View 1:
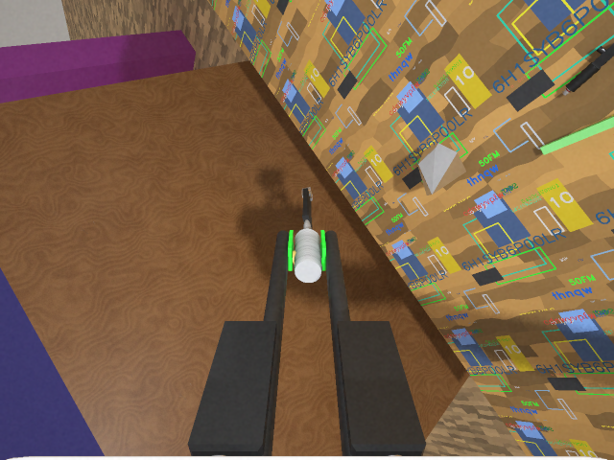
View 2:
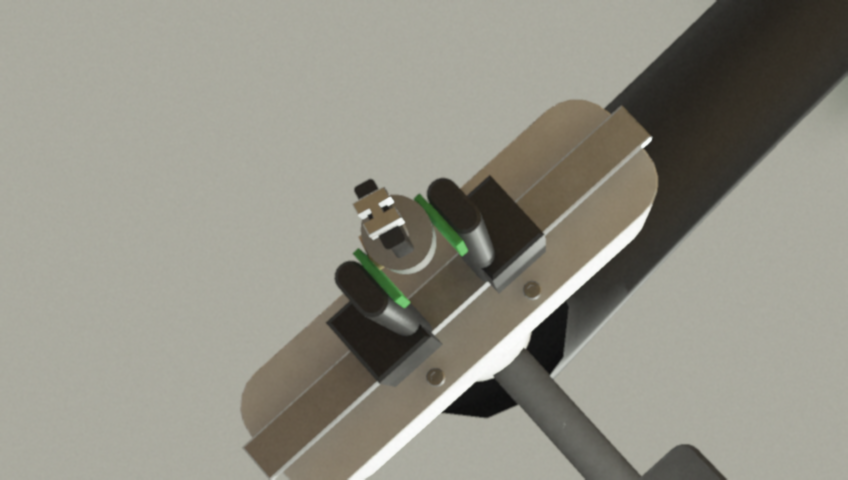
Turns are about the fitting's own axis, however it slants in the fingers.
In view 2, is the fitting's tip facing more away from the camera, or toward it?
toward

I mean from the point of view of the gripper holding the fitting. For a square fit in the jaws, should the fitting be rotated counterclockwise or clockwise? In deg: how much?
clockwise, 14°
